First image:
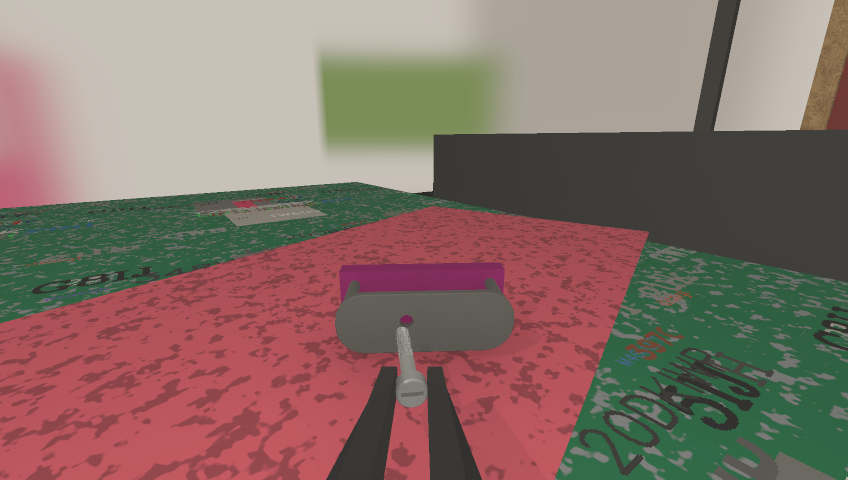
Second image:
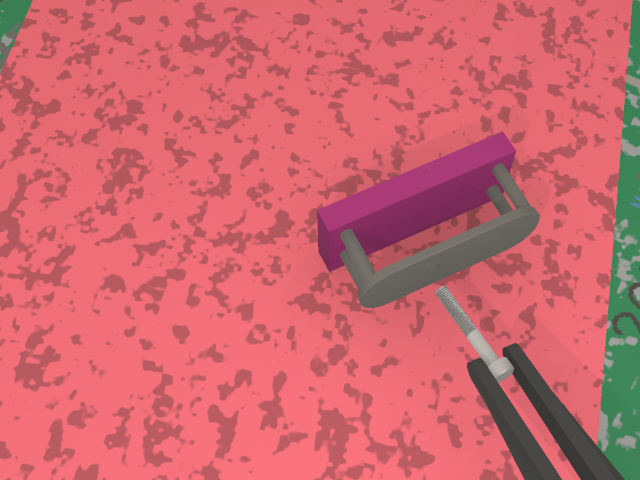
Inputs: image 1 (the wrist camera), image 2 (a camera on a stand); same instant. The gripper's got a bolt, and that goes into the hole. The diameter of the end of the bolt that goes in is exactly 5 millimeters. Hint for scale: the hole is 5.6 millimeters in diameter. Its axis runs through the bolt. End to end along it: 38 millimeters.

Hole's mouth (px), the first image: (406, 321)

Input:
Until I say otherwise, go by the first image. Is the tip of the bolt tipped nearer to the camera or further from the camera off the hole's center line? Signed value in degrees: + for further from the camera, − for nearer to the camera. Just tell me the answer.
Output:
3

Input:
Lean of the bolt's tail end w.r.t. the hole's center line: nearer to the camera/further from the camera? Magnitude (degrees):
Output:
Nearer, 3 degrees
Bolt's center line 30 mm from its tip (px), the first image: (409, 377)
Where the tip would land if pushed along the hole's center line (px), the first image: (402, 321)
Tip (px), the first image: (402, 332)
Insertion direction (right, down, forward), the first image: [-0.05, -0.28, 0.96]
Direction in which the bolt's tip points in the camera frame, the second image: [-0.50, -0.74, 0.44]

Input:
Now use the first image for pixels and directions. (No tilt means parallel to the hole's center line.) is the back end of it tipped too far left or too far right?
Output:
right

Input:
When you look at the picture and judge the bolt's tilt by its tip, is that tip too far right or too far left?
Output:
The tip is too far left.
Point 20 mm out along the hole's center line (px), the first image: (407, 347)
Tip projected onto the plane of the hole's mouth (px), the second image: (429, 270)
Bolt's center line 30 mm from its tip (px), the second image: (488, 356)
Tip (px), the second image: (440, 289)
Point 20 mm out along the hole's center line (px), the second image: (460, 314)
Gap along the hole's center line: 8.6 mm
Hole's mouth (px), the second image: (433, 268)

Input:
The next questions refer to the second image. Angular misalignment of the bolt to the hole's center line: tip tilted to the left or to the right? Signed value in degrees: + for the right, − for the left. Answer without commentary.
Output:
-5

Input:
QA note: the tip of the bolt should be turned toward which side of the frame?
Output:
Right
